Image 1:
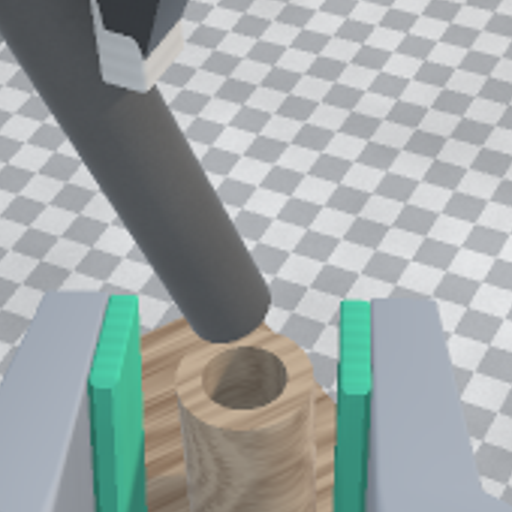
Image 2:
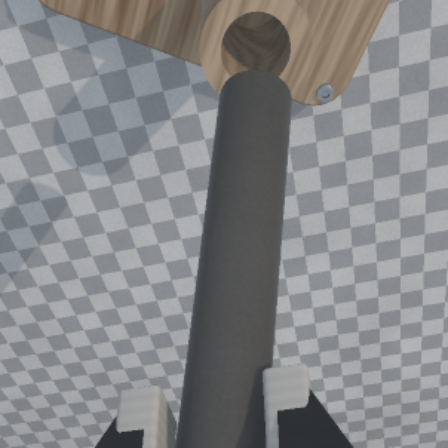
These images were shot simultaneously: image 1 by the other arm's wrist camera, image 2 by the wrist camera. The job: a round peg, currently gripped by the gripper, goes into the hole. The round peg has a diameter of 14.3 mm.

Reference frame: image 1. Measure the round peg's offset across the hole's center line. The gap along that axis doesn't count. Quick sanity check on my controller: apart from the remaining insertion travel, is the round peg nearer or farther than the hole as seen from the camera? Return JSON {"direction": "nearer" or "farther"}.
{"direction": "nearer"}
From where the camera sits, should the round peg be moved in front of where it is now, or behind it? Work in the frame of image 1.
behind
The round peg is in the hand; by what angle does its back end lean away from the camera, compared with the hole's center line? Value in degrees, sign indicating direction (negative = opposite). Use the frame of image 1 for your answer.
-10
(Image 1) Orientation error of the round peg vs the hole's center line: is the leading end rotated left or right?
Right
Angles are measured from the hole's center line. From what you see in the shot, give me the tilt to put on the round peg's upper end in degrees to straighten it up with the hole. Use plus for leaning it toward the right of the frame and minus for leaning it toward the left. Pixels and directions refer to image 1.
16°
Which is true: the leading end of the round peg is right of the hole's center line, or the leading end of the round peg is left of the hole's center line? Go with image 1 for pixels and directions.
Left
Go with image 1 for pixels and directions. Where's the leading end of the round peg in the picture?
x=229, y=306
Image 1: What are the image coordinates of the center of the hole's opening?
x=244, y=377
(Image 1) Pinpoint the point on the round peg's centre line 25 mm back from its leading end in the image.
x=175, y=218
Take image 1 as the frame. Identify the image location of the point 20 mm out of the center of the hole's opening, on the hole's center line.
x=238, y=295
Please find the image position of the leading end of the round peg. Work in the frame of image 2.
x=255, y=101
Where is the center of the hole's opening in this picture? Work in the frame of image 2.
x=255, y=50
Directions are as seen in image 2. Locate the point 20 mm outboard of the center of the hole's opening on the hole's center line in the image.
x=259, y=94
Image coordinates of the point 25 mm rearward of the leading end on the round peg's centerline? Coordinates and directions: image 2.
x=245, y=204
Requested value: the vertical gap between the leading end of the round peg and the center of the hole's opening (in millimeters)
18.7
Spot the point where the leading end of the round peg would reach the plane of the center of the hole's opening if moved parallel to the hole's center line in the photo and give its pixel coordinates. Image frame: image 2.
x=252, y=60
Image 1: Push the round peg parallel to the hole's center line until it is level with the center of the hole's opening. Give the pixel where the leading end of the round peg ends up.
x=234, y=382
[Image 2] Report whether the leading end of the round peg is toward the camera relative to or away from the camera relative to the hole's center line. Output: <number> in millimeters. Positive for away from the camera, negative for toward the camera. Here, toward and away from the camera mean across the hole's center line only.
+1.8
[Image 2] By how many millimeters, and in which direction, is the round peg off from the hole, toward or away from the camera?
1.8 mm away from the camera
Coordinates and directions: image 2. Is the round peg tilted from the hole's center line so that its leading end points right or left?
Right
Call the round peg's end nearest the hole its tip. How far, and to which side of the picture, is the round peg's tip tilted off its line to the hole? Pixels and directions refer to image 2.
8° to the right
